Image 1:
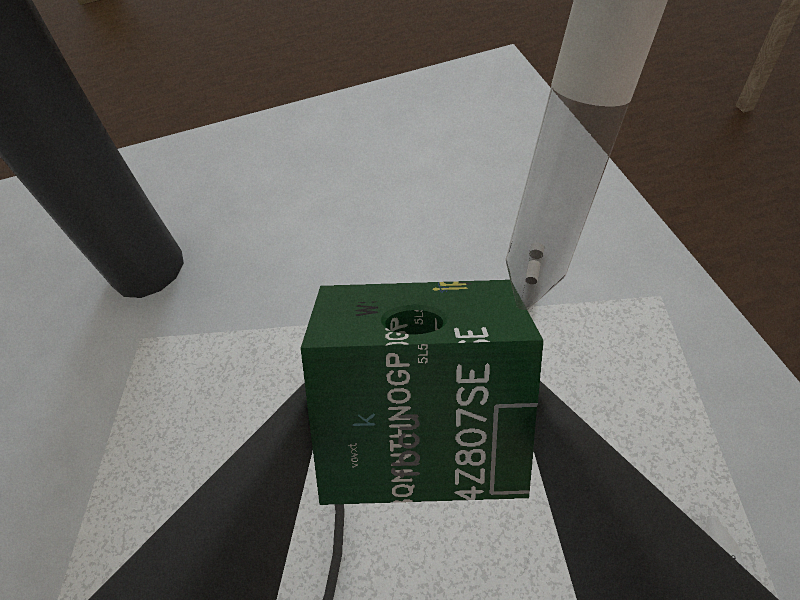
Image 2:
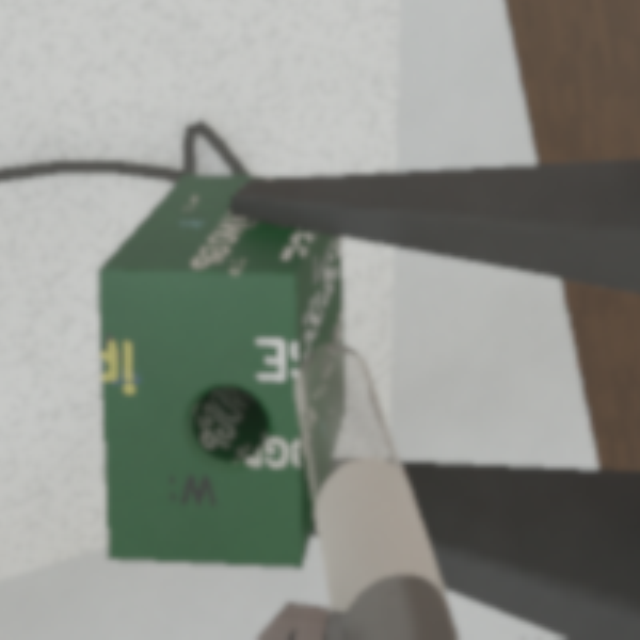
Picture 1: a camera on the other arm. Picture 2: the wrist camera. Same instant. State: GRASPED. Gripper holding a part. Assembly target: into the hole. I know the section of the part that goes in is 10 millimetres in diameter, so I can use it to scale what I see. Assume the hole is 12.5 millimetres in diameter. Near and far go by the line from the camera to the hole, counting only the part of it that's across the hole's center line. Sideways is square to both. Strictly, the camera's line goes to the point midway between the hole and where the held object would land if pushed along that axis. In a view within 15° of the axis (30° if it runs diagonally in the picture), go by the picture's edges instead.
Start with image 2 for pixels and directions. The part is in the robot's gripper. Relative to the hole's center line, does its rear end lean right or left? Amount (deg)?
Right, 13°

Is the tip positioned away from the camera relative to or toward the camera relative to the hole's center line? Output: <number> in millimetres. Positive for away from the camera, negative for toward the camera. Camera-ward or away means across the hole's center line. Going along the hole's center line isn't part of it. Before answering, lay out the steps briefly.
Image 2: tip at (325, 353), hole at (228, 427)
Image 1: tip at (523, 305), hole at (414, 318)
Let g be the gap along the axis, d the offset away from image 2's camera, and s the offset to the right in image 2
s ≈ 9.2 mm
In image 2 it looks -13.3 mm out along the axis: 0.59 g + 0.8 d - 0.04 s = -13.3
In image 1 it looks 2.0 mm out along the axis: 0.9 g + 0.16 d - 0.41 s = 2.0
Solving: g = 10.7 mm, d = -24.0 mm
=> -24.0

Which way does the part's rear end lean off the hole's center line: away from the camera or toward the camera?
Toward

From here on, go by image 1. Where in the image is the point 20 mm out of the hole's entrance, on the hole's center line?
(412, 227)

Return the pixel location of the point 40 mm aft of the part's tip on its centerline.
(598, 67)

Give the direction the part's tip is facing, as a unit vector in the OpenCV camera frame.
[-0.08, 0.75, 0.66]

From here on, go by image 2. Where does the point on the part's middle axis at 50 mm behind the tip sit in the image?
(384, 590)

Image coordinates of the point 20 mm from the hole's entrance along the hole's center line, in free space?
(185, 521)

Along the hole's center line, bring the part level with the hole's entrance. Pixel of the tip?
(338, 314)

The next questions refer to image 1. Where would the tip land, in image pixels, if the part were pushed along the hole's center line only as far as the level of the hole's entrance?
(519, 358)

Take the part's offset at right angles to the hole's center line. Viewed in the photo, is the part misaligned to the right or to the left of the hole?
Right
